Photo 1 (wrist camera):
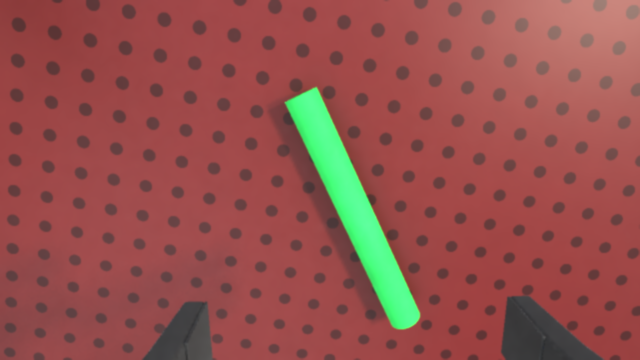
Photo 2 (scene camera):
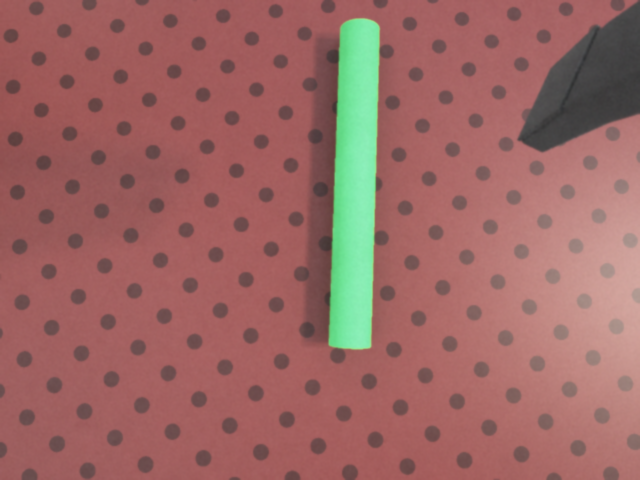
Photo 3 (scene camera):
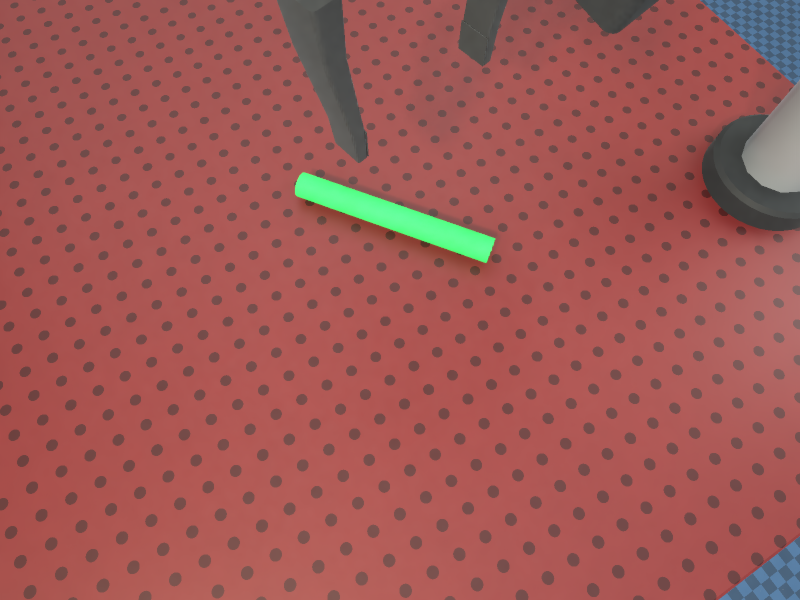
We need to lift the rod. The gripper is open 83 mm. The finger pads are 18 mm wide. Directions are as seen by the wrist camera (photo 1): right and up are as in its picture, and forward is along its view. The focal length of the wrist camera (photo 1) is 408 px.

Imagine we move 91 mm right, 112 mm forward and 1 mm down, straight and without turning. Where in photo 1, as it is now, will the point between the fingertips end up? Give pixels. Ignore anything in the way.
(501, 256)

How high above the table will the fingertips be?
15 mm

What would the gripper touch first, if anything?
Nothing
